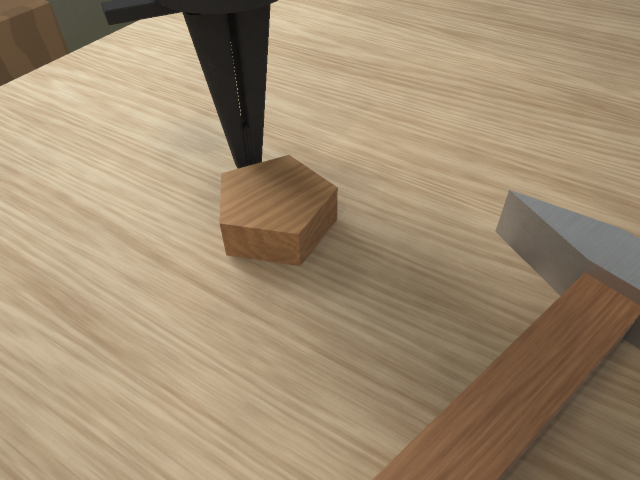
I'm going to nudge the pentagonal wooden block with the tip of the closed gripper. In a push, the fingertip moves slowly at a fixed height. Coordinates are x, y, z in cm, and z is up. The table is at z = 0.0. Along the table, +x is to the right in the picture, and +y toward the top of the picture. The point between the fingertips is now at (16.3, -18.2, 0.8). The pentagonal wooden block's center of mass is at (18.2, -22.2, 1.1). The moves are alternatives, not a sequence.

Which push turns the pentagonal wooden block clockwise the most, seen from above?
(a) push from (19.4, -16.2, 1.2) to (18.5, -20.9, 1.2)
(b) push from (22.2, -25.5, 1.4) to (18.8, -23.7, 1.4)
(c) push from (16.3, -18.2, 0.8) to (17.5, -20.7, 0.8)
(b)

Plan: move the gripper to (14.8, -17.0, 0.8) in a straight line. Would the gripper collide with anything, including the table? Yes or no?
No

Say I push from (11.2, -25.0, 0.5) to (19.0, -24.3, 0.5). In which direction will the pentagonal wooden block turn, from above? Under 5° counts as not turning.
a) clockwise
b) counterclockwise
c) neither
b

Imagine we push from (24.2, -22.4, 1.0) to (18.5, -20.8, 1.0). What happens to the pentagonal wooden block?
It slides, and turns counterclockwise by about 35° (seen from above).

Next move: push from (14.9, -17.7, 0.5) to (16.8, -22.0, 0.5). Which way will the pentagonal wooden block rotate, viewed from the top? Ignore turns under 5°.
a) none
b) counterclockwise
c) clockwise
b

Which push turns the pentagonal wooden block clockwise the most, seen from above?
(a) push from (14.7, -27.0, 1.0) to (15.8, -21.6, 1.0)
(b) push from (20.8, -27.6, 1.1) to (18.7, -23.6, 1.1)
(a)

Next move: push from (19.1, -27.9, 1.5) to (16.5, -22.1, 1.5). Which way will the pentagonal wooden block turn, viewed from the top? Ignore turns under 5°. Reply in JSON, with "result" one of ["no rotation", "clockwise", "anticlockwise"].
{"result": "clockwise"}

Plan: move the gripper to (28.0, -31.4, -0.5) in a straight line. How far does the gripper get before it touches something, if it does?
About 1.0 cm

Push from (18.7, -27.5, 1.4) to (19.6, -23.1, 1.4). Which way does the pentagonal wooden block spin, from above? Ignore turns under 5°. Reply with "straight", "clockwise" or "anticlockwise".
anticlockwise

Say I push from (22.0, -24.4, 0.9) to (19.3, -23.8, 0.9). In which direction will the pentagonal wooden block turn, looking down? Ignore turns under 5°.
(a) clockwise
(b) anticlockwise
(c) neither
a

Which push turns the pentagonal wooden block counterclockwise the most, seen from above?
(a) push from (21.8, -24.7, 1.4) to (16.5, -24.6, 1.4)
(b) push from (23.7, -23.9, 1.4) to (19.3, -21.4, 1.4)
(b)

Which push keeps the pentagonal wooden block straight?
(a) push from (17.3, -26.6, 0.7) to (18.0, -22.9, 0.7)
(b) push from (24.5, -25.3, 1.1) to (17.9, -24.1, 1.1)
(a)

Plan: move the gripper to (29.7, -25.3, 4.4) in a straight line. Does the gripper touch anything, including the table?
Yes.
